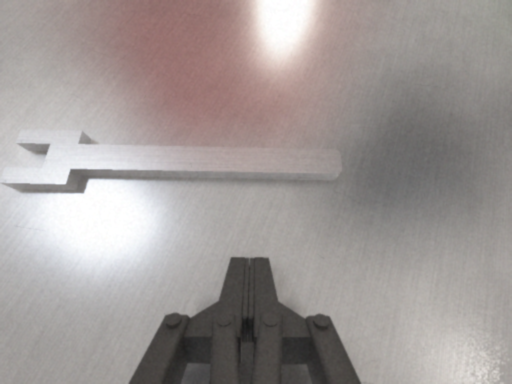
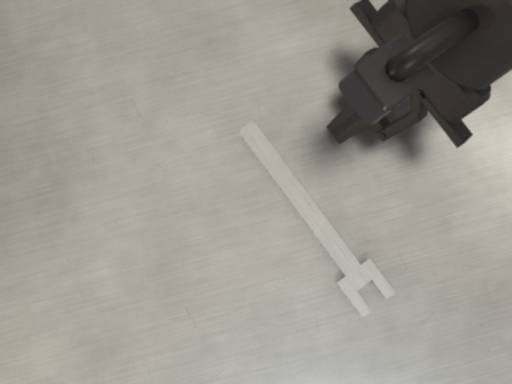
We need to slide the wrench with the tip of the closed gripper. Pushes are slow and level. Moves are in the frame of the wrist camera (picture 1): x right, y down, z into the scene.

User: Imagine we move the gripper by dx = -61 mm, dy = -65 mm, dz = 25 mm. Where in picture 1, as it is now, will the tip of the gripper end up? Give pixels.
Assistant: [136, 131]

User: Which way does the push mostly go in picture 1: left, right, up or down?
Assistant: up

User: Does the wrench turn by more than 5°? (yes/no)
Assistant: no

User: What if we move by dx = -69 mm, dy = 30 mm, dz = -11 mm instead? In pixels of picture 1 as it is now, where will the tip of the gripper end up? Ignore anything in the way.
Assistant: [74, 353]
